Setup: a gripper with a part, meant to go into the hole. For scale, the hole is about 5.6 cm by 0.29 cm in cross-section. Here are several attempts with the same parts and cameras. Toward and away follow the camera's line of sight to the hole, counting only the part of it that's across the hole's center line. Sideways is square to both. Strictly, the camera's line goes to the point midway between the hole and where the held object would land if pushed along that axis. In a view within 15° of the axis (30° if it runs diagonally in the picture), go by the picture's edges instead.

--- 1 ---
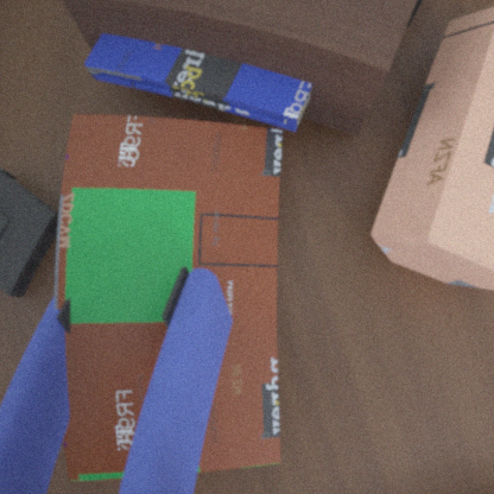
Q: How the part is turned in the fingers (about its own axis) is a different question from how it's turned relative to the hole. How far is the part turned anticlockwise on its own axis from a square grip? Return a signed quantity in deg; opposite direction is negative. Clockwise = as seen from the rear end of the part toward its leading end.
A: -30

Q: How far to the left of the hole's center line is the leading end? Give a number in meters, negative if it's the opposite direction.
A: -0.0015
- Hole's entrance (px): [185, 93]

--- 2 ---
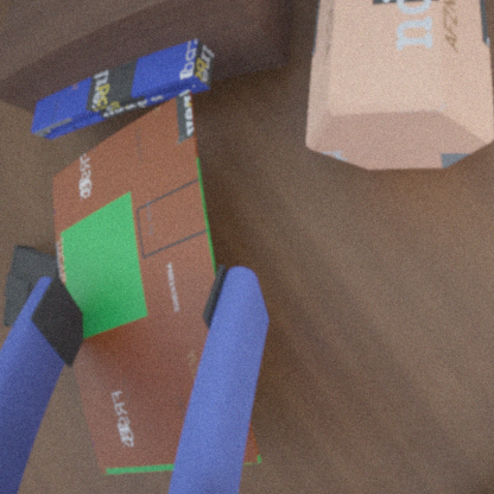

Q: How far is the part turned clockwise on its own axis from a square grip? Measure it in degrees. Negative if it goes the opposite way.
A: -14

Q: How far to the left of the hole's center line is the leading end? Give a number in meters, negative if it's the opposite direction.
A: -0.0021

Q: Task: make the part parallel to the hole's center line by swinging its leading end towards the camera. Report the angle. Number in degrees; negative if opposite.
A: 8
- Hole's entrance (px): [108, 110]

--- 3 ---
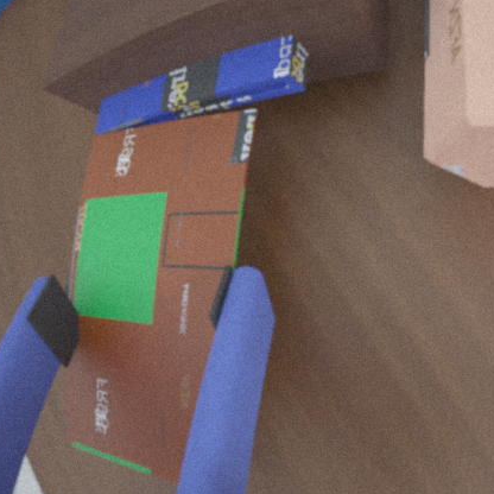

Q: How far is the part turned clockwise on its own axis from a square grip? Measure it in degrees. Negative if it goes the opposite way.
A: -12

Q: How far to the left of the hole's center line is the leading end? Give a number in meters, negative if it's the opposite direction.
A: 0.0051

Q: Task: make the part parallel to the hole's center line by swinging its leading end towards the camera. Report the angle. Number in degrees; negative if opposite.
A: -3
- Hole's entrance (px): [186, 111]

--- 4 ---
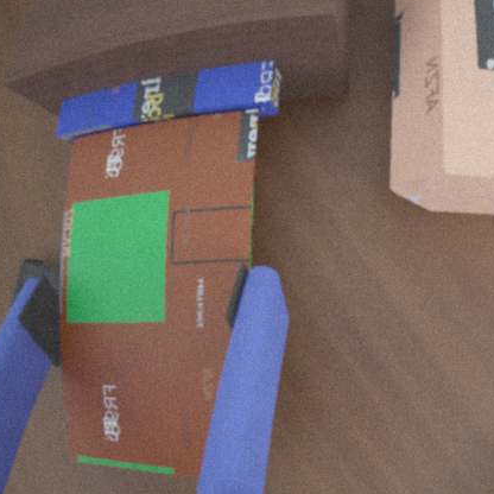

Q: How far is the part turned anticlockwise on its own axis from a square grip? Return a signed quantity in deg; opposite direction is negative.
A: 0

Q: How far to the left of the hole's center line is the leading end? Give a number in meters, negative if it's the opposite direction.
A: 0.0000

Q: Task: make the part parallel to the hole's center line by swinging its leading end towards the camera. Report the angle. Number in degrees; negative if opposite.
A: 0
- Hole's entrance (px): [157, 122]

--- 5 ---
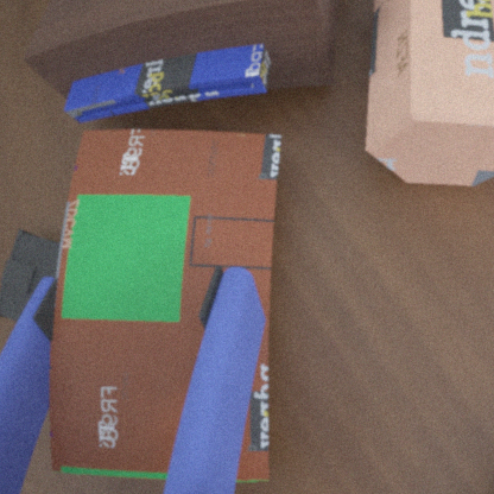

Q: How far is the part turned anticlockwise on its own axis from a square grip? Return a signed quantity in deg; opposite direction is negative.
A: -17

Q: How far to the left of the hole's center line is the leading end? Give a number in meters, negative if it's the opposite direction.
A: -0.0080

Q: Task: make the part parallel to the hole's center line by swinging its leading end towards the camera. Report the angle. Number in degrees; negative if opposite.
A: 0
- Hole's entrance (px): [156, 98]

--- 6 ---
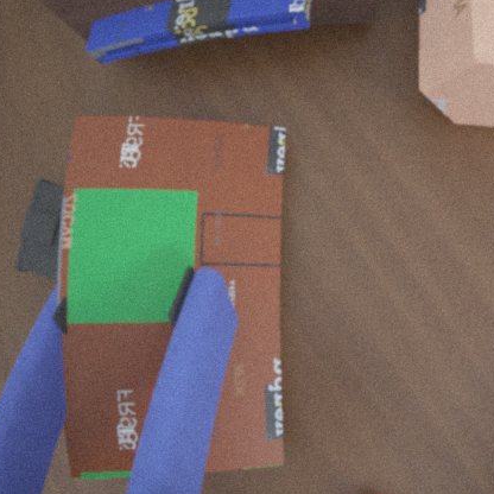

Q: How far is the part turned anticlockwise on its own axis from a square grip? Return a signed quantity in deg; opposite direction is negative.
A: -27

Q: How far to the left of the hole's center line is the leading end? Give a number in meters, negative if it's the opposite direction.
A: -0.0013

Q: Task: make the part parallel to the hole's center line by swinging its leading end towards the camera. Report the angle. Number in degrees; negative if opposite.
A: 0
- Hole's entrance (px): [189, 35]

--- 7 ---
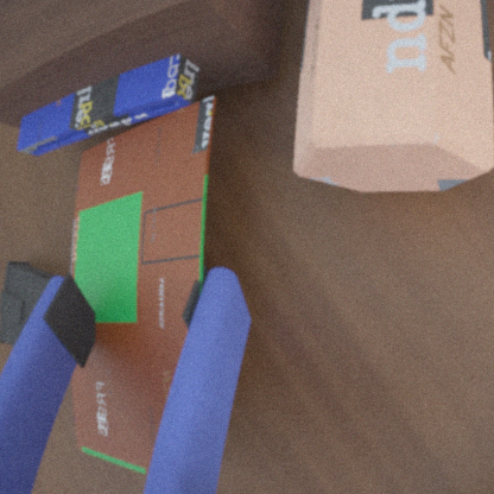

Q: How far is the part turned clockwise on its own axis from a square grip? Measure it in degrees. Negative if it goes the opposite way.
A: -21

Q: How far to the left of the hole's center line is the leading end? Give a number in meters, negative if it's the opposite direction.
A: -0.0123

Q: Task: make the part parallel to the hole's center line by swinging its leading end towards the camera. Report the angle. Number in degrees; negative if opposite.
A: 2
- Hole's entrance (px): [92, 128]

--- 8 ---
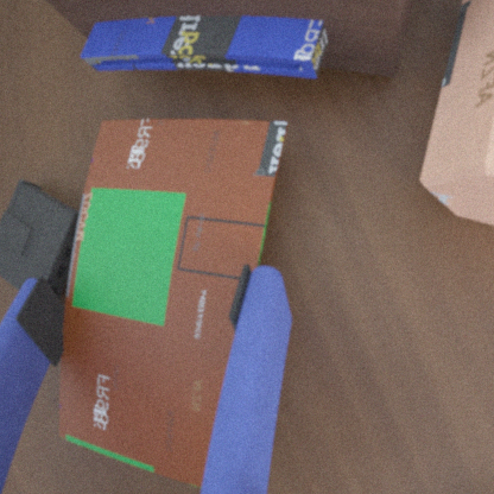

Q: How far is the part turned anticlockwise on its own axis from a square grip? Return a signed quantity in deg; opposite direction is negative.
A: 4

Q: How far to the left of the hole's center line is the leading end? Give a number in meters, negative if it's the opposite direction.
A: -0.0044

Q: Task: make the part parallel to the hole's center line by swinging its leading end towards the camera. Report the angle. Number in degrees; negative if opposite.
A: -1
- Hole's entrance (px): [186, 62]
